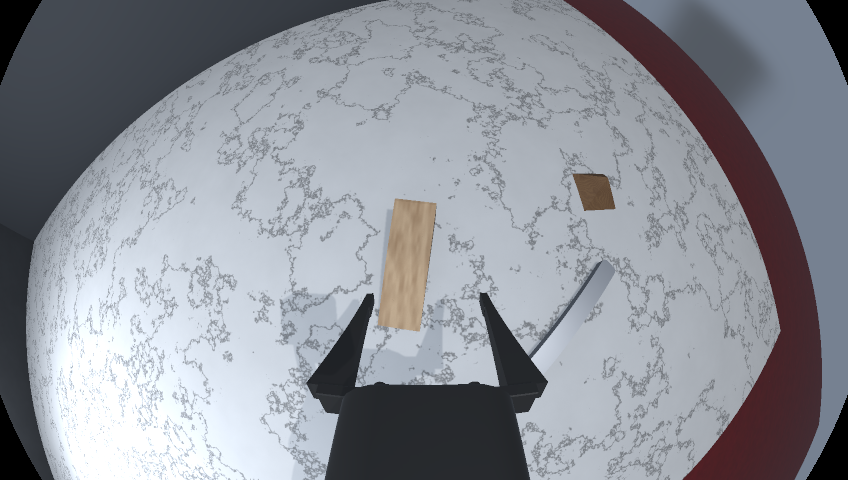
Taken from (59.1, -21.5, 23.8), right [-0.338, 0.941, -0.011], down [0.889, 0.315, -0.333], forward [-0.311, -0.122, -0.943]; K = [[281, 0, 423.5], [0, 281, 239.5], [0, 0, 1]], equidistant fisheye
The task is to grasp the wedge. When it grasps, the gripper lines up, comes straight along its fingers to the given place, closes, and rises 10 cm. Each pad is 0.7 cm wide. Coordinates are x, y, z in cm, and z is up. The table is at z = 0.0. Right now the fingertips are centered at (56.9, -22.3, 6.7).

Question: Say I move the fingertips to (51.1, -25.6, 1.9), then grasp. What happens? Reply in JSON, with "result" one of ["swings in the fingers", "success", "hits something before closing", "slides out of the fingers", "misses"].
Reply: {"result": "success"}

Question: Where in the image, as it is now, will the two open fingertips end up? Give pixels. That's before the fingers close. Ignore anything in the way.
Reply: (375, 227) and (451, 226)

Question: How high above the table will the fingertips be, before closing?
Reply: 1.9 cm
